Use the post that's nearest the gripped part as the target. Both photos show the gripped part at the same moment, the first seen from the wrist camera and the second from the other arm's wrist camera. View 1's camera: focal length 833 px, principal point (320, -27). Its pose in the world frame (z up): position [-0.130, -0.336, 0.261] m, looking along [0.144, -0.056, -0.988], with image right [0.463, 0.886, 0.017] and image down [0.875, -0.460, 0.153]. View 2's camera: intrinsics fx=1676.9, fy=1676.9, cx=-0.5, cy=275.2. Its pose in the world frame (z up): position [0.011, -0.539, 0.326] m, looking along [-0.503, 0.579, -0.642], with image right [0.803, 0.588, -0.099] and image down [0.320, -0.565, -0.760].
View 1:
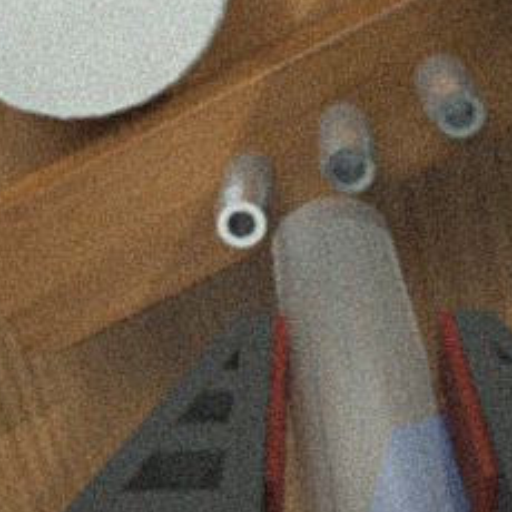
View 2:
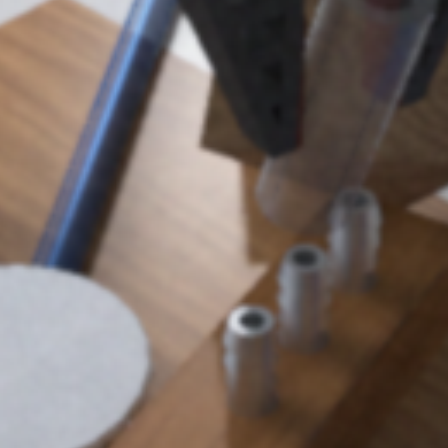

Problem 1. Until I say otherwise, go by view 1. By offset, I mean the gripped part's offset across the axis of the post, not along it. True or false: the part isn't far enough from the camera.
False
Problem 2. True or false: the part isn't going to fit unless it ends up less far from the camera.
True
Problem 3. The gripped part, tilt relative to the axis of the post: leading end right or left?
Left
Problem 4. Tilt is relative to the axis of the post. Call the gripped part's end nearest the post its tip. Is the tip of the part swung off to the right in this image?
No.
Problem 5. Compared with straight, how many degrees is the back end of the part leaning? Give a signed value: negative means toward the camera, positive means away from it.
+15.2°
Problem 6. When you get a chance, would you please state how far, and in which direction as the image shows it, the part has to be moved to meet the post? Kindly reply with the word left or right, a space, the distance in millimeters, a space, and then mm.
right 3.4 mm
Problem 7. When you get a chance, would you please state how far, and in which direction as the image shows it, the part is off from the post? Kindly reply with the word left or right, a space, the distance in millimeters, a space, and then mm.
left 3.4 mm
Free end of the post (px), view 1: (349, 169)
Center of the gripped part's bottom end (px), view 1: (331, 242)
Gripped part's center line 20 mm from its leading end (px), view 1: (358, 378)
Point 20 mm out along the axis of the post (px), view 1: (358, 235)
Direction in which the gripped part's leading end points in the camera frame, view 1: [-0.13, -0.40, 0.91]
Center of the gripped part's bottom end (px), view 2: (302, 202)
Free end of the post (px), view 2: (305, 258)
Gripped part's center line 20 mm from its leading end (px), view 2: (337, 109)
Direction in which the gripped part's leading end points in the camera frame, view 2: [-0.12, 0.63, 0.77]
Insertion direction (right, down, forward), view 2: [0.10, 0.76, 0.64]
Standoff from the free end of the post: 15.0 mm
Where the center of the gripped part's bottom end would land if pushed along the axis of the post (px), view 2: (300, 276)
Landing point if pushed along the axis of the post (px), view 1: (327, 192)
